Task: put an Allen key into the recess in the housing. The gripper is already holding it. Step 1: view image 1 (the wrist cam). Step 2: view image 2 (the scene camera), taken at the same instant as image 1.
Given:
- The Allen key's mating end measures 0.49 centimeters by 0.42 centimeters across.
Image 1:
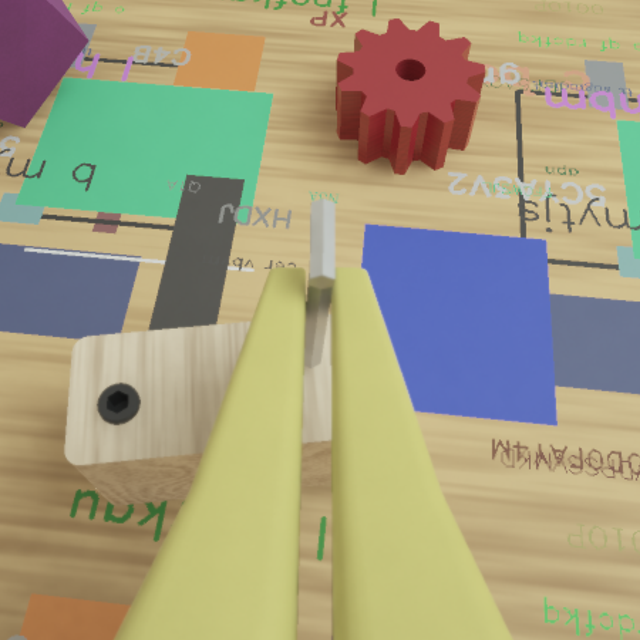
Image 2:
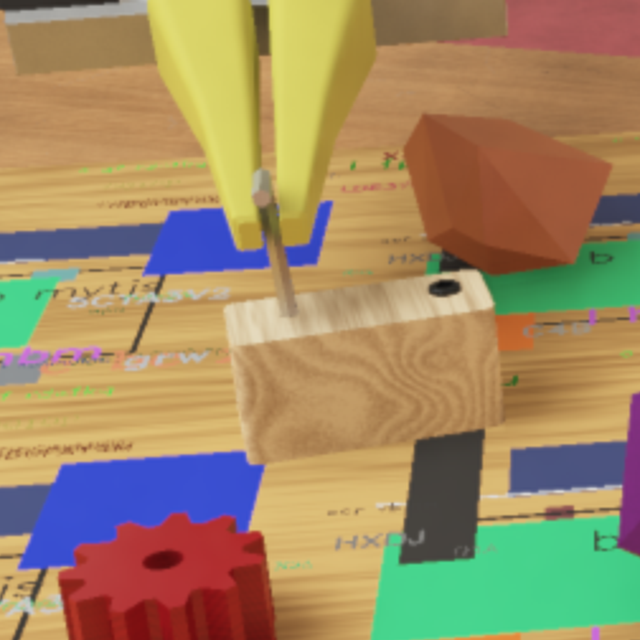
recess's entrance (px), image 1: (117, 401)
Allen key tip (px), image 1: (310, 358)
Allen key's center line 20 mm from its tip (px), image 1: (316, 316)
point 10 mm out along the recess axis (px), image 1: (106, 383)
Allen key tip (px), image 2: (289, 314)
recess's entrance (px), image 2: (444, 284)
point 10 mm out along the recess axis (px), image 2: (440, 250)
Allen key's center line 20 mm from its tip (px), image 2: (275, 243)
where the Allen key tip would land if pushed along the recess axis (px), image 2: (289, 315)
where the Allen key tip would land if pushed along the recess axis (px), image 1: (310, 358)
